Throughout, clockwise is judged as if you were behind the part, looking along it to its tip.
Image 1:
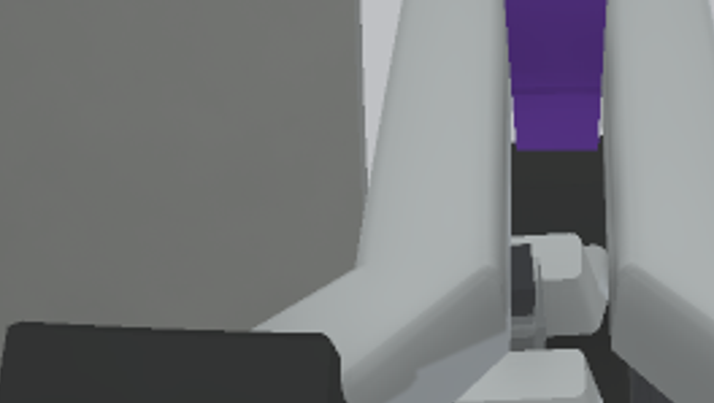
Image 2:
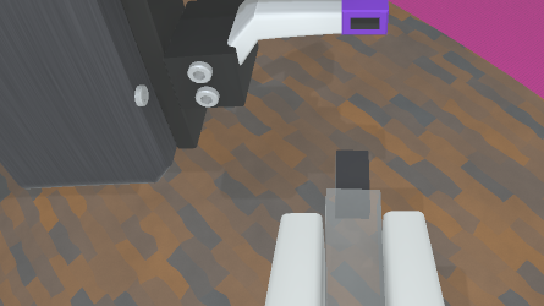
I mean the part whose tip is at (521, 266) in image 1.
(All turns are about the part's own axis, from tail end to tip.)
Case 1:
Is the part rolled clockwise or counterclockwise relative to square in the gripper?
Clockwise
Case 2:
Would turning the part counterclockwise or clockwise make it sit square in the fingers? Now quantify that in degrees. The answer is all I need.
Counterclockwise, 5 deg
